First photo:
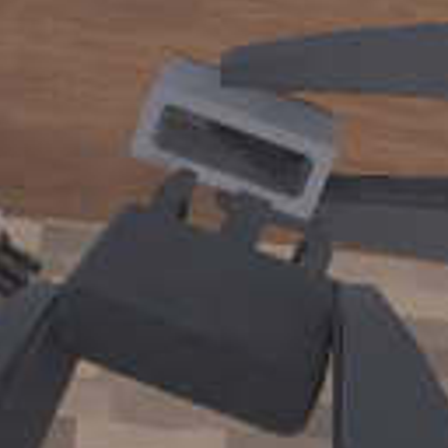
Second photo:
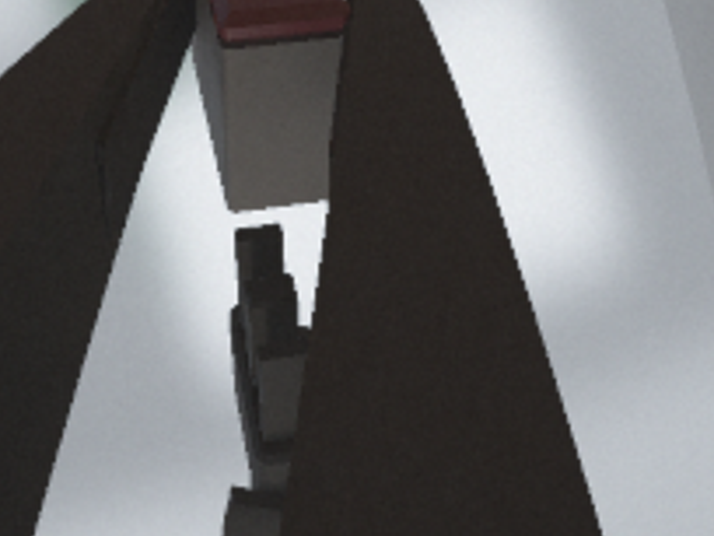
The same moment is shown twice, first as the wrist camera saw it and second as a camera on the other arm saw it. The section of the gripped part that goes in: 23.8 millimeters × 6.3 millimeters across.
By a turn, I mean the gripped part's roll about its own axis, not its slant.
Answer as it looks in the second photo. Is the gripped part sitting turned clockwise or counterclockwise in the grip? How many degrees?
Counterclockwise, 20°
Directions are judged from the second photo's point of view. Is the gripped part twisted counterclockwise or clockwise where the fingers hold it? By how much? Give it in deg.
Counterclockwise, 20°
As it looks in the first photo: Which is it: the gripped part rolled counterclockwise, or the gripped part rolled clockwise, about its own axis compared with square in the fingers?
Clockwise
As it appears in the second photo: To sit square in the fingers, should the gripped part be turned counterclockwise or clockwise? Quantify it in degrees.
Clockwise, 20°
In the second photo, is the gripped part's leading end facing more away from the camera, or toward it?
Toward
